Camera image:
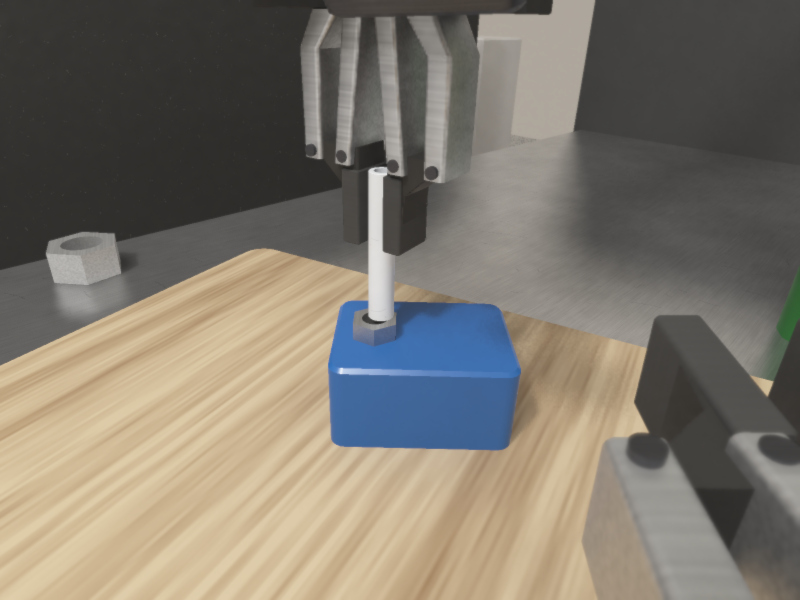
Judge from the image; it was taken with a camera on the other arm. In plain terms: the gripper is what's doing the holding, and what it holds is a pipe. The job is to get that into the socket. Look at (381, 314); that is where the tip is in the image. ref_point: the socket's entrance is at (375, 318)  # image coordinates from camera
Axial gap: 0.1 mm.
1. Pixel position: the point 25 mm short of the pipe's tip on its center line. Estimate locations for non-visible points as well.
(381, 259)
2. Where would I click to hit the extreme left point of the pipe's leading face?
(368, 314)
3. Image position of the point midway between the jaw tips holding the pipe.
(384, 240)
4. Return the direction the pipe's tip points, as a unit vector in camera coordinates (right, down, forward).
[-0.03, 0.89, 0.46]
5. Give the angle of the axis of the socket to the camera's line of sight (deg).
61 degrees
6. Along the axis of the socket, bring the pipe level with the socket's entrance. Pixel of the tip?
(381, 315)
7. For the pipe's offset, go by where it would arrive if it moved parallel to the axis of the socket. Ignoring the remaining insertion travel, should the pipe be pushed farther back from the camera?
No.
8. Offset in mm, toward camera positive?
-2.5 mm
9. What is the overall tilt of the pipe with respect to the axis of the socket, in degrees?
0 degrees
